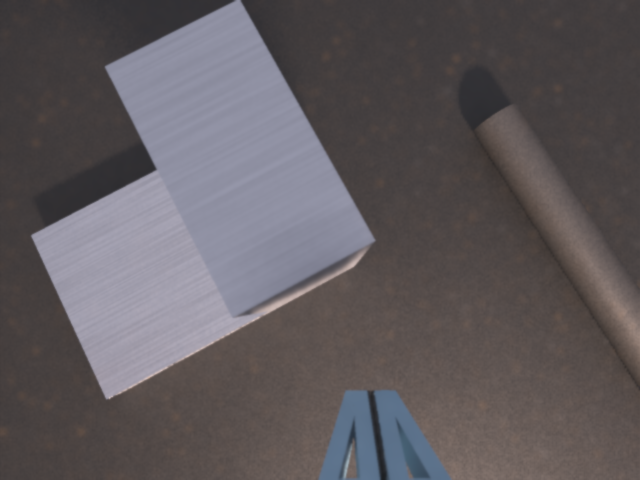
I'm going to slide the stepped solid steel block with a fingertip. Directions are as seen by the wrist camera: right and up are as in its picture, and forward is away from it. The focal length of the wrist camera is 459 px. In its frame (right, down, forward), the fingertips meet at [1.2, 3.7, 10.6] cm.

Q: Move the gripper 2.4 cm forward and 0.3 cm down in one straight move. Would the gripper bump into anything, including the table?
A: No.

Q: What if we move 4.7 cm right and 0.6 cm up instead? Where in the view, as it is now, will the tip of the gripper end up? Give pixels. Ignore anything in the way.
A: [571, 373]

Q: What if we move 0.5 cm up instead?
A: [370, 377]
